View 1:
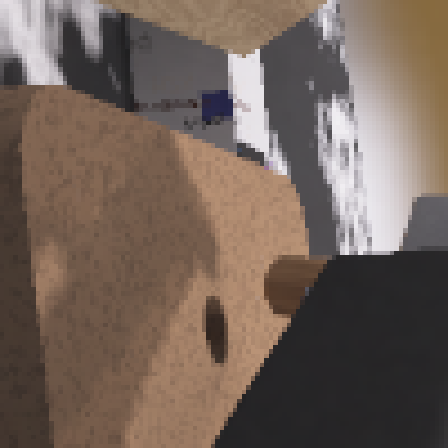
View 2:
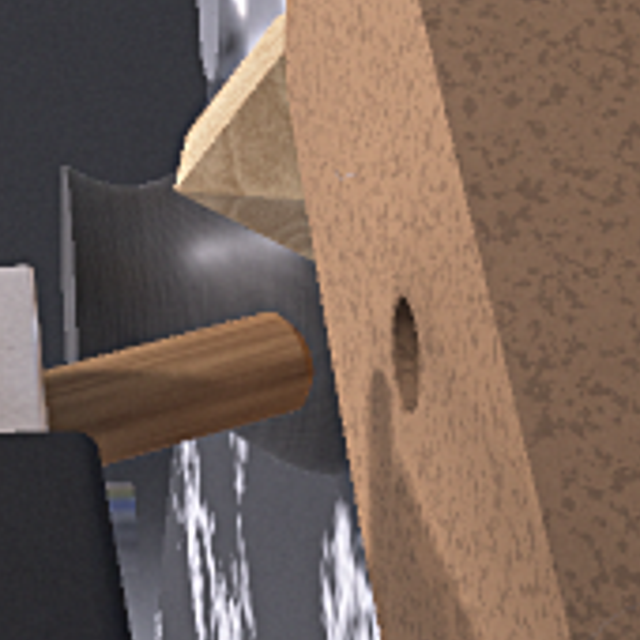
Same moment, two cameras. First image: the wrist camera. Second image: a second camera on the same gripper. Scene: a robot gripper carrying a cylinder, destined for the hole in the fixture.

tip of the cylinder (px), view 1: (276, 284)
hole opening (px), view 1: (217, 329)
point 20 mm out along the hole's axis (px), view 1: (356, 318)
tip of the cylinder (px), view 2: (294, 357)
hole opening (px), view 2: (404, 354)
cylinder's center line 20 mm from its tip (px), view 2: (94, 412)
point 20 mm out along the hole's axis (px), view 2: (172, 362)
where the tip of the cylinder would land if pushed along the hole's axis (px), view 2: (386, 354)
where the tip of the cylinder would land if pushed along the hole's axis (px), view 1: (219, 289)
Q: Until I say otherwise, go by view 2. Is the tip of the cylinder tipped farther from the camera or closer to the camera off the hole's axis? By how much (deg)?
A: farther, 18 degrees
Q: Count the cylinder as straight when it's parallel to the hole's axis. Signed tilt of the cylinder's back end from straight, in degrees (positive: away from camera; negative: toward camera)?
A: -18°
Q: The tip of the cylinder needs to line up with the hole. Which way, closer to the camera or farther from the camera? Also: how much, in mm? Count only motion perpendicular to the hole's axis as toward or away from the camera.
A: closer, 7 mm
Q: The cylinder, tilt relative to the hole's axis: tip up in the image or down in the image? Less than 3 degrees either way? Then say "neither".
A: up
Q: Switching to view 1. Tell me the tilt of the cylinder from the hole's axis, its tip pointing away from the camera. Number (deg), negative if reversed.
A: 19
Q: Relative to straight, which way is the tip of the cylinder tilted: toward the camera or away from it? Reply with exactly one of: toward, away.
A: away
